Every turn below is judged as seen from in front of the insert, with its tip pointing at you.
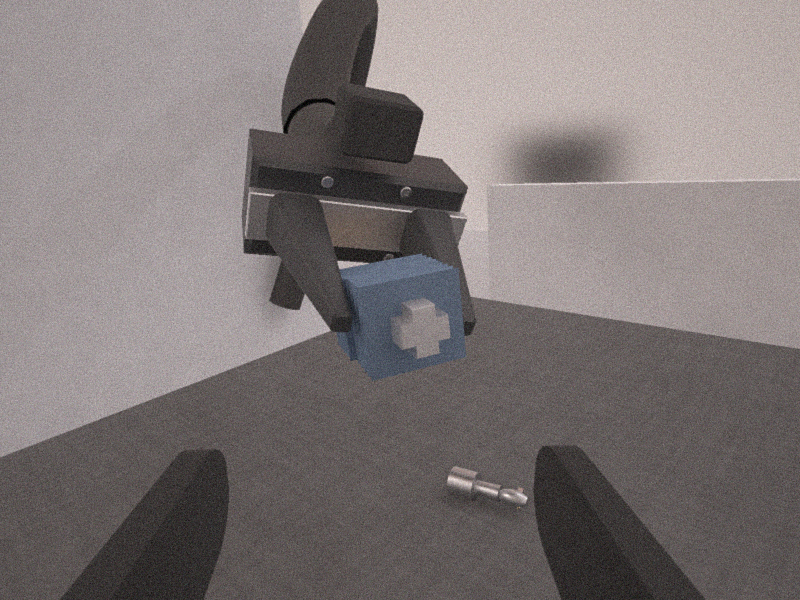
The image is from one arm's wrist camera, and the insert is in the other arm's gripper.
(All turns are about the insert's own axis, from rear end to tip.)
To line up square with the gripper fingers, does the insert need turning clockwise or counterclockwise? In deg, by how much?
15° clockwise
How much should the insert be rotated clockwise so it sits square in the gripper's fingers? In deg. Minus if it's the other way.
15
